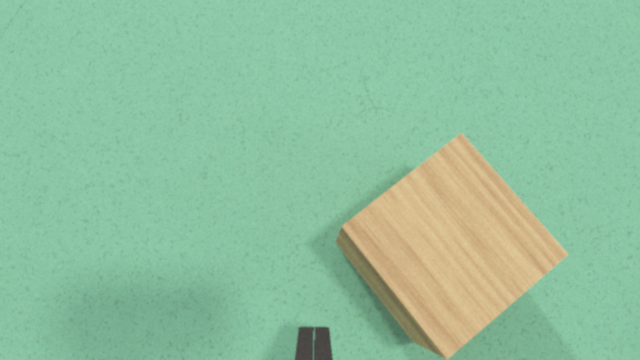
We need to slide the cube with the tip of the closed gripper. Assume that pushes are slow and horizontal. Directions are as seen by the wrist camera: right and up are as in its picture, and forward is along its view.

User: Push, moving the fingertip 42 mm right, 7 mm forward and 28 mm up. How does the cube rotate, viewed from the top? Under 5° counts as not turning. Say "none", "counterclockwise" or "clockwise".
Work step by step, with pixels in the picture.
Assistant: The push goes from (314, 334) to (434, 249).
In the picture, it goes mostly right.
The center of mass is at (435, 247).
The push's line passes through the center of mass.
Pushing right, through the center of mass, slides it with almost no turn.
Answer: none

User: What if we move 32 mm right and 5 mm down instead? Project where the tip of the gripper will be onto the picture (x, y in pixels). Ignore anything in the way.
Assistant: (407, 350)

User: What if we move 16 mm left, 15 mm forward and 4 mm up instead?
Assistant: (270, 309)

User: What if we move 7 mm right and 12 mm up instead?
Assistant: (334, 298)
